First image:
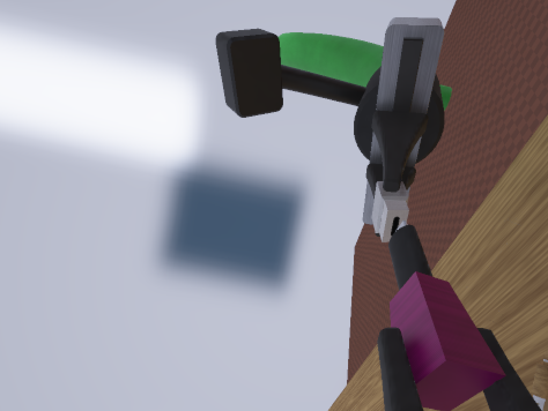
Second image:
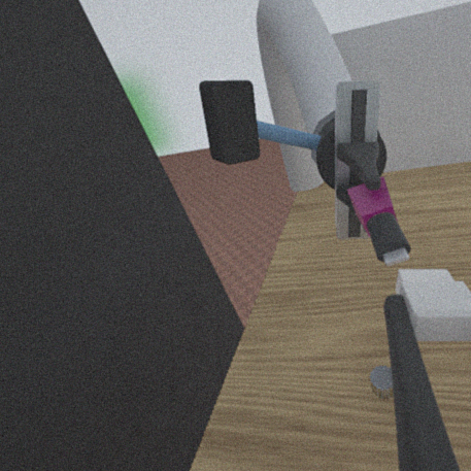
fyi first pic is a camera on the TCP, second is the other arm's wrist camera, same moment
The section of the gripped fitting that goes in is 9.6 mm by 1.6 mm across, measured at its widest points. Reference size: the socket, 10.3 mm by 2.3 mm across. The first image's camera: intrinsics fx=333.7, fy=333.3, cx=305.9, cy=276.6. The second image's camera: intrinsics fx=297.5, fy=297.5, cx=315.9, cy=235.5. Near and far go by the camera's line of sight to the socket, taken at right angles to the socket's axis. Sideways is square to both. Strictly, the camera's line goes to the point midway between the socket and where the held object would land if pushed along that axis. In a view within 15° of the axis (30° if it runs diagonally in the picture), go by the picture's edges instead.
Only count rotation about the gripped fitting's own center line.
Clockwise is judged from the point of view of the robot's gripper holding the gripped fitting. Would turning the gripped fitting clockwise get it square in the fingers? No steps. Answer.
no
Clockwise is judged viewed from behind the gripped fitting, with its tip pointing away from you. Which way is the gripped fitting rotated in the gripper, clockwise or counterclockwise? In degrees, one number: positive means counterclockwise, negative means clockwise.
-20
